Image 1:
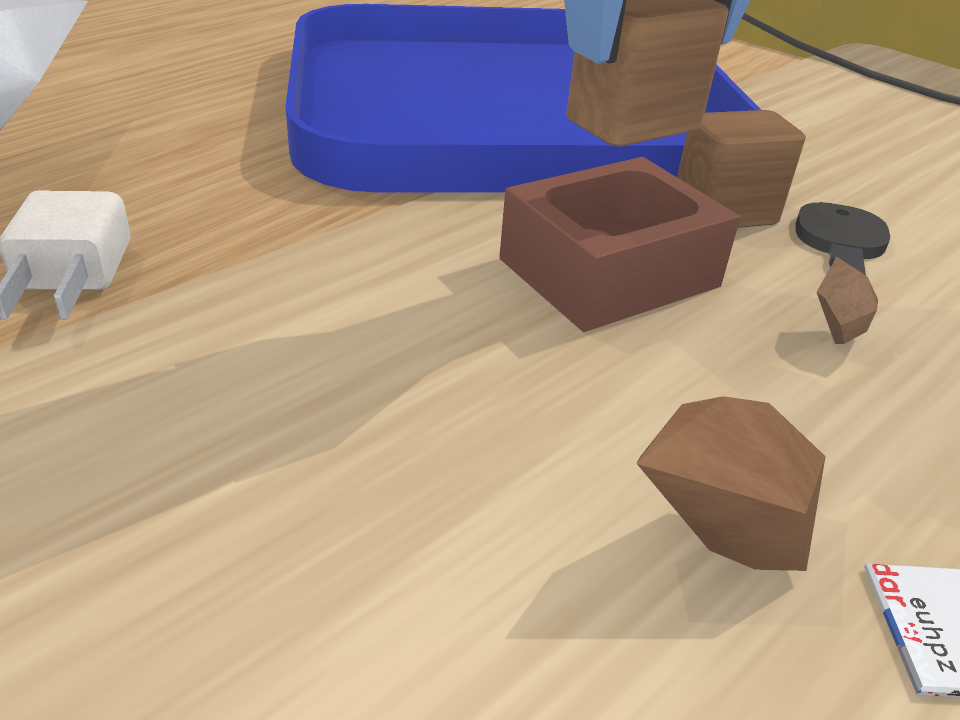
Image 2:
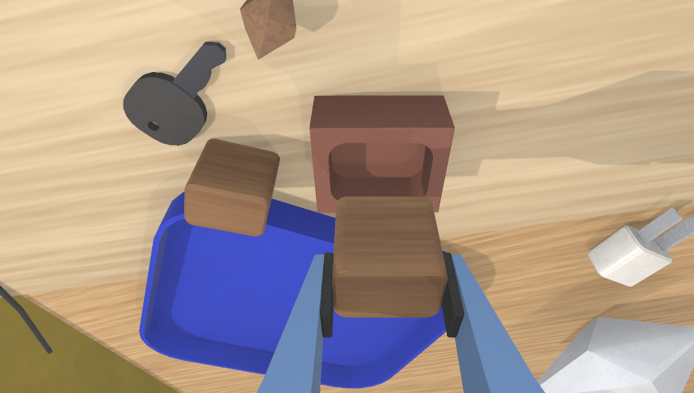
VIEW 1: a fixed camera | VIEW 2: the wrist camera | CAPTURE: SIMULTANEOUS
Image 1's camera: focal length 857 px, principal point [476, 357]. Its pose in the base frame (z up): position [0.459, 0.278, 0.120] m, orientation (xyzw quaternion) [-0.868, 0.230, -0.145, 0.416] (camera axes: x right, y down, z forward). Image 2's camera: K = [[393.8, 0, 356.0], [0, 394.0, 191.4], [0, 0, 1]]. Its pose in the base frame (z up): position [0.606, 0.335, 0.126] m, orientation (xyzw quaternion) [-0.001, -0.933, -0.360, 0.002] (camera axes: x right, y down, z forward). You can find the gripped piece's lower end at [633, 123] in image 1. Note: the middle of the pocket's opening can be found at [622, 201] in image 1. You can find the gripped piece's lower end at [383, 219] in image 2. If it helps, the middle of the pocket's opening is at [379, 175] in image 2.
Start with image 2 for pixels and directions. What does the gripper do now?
It's lined up and straight, so guide it straight in.
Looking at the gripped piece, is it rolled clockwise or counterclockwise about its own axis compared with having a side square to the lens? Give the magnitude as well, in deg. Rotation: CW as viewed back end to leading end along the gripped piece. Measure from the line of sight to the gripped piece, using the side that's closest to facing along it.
5° clockwise
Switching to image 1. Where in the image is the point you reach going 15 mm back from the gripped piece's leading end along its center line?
[644, 60]
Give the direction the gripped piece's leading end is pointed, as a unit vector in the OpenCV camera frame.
[-0.07, 0.79, 0.61]
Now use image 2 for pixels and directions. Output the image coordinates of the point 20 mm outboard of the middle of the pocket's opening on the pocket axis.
[383, 216]
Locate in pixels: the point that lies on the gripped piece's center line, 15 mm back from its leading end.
[385, 257]
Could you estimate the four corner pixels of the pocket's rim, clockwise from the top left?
[327, 143], [435, 142], [425, 203], [331, 203]
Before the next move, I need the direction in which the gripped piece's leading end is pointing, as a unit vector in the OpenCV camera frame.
[0.00, -0.67, 0.74]
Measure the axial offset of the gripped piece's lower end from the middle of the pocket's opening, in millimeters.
20
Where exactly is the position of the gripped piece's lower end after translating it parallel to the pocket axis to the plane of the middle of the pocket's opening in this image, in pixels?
[379, 177]
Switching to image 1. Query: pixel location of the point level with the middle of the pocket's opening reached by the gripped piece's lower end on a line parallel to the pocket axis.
[619, 199]
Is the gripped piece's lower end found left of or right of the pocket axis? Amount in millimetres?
1 mm left
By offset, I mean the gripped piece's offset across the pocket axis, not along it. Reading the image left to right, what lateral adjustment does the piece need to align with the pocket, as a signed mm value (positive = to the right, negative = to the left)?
+1 mm
